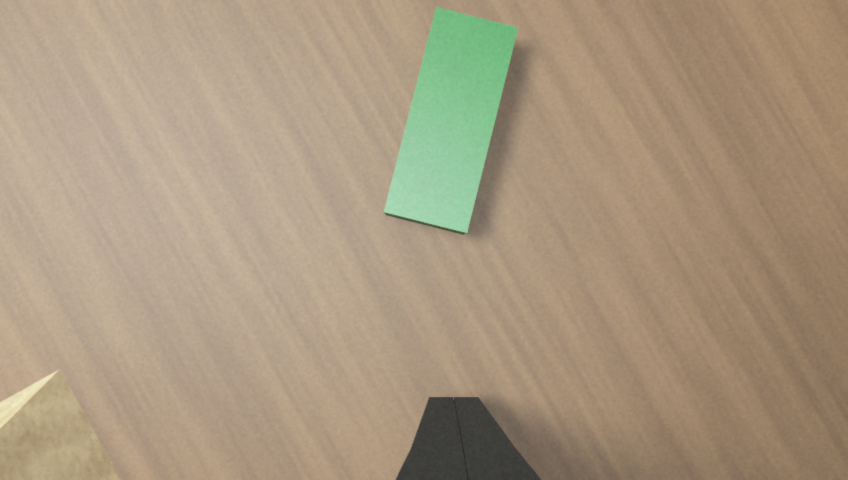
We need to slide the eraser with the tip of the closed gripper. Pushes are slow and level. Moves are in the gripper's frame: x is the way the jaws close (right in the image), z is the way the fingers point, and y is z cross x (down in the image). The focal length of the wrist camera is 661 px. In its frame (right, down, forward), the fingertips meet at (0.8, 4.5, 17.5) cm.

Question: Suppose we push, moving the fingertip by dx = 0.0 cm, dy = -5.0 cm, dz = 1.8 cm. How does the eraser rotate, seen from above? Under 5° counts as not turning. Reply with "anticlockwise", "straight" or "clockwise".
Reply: straight

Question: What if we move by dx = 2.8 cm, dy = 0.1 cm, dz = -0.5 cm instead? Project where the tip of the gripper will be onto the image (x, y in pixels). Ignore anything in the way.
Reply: (560, 424)
